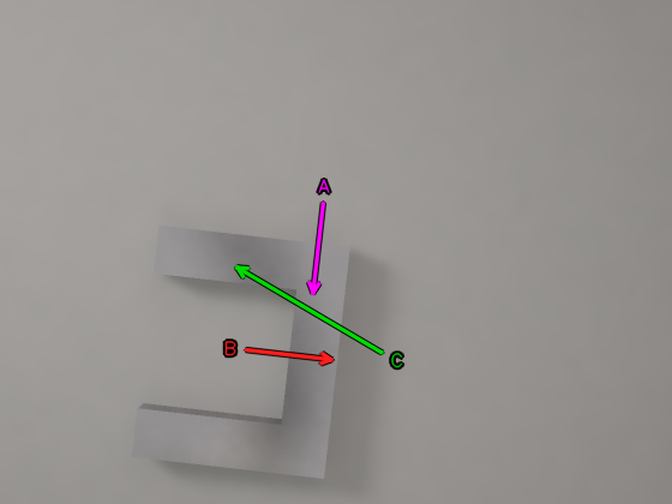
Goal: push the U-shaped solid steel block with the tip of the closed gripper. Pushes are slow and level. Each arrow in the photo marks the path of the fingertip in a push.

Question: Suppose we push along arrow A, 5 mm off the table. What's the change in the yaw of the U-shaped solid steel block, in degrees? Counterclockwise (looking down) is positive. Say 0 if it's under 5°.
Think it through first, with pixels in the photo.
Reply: The push goes from (323, 203) to (313, 292).
In the photo, it goes mostly down.
The center of mass is at (260, 352).
The push's line passes right of the center of mass.
Pushing down, right of the center of mass, turns it clockwise.
Answer: -9
